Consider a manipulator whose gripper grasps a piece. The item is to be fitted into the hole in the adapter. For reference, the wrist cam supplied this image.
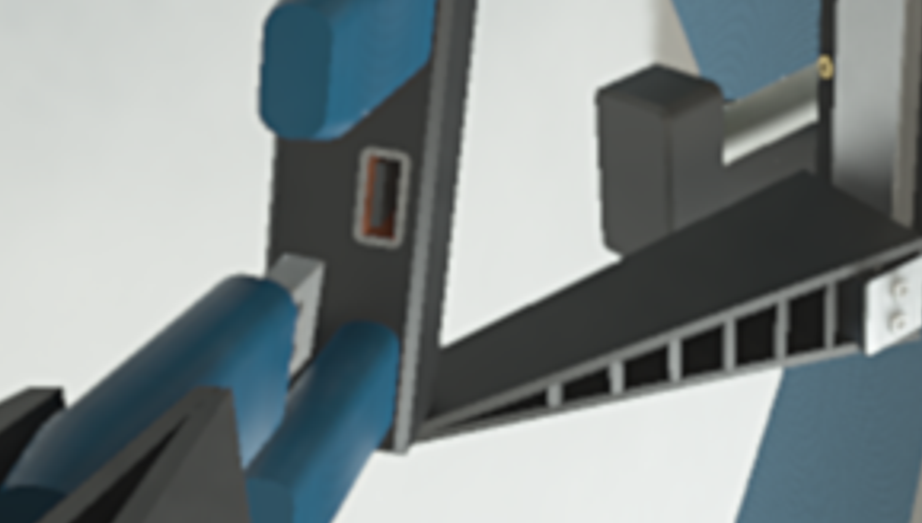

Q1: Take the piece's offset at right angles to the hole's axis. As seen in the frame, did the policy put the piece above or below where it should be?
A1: Below
